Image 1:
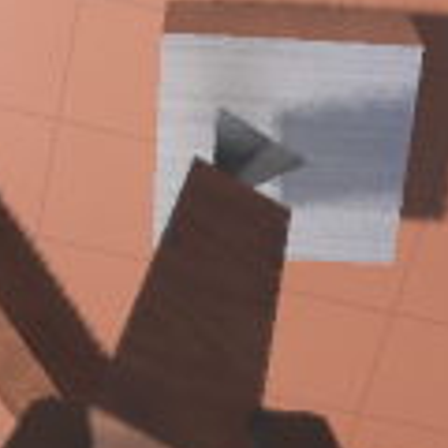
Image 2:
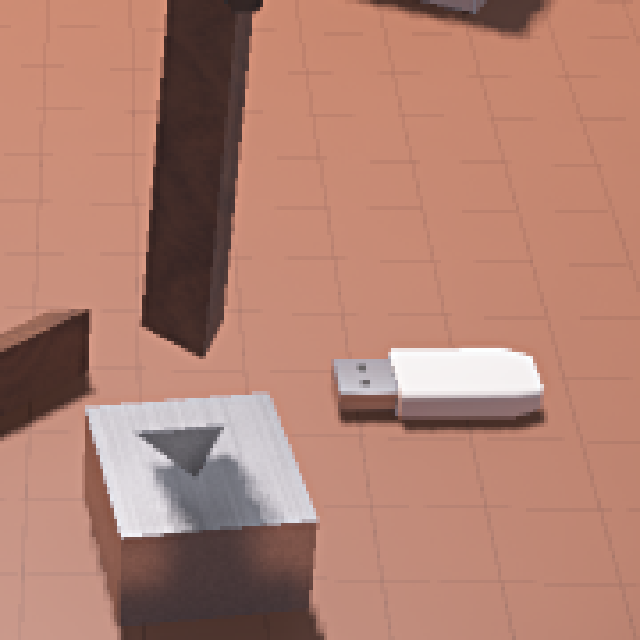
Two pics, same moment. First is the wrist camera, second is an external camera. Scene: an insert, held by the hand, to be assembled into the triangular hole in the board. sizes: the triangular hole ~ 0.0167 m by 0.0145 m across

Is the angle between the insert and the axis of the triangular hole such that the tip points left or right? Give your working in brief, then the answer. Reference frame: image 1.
Tip at x=227, y=209
50 mm back along its center line: x=186, y=351
If it were straight, that would be at x=228, y=380
The difference has a component of 41.5 px left
At about 9.21 px/mm, that's 41.5 / 9.21 = 4.5 mm
Its tail end leans asin(4.5 / 50) = 5° that way, so its tip points right
Answer: right

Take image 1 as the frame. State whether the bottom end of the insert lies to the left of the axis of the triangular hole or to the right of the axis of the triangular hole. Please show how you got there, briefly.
Tip at x=227, y=209, triangular hole at x=245, y=159
Gap along the axis ≈ 22.3 mm
Pushed straight in, it lands at x=227, y=156
Its miss has a component of 18.4 px left
Scale that way ≈ 6.41 px/mm
Offset = 18.4 / 6.41 = 2.9 mm
Answer: left

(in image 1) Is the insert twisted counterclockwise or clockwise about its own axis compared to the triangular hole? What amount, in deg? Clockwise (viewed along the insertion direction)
counterclockwise, 5 degrees

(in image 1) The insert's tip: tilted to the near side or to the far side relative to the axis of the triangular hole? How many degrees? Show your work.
Tip at x=227, y=209
50 mm back along its center line: x=186, y=351
If it were straight, that would be at x=228, y=380
The difference has a component of 28.1 px to the near side
At about 8.11 px/mm, that's 28.1 / 8.11 = 3.5 mm
Its tail end leans asin(3.5 / 50) = 4° that way, so its tip points to the far side
Answer: far side, 4 degrees
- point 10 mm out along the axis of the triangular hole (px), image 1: x=246, y=182
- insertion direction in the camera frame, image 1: [0.04, -0.50, 0.86]
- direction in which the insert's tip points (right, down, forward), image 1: [0.13, -0.44, 0.89]
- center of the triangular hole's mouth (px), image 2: x=184, y=444
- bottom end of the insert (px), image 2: x=189, y=335
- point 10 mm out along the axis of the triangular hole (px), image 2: x=187, y=400
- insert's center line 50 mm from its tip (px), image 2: x=212, y=78
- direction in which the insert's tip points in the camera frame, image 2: [-0.07, 0.90, 0.44]
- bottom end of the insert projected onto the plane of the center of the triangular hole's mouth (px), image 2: x=184, y=435

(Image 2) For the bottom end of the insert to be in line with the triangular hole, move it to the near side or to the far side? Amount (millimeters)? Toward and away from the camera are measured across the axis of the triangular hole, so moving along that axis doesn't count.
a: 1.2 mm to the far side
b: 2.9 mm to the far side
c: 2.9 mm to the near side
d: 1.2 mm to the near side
c

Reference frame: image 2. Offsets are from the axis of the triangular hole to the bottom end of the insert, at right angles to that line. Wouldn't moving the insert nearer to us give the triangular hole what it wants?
Yes

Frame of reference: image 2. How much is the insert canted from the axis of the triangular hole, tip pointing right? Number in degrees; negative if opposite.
-2

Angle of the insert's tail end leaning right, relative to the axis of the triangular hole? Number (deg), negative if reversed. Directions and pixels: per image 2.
2
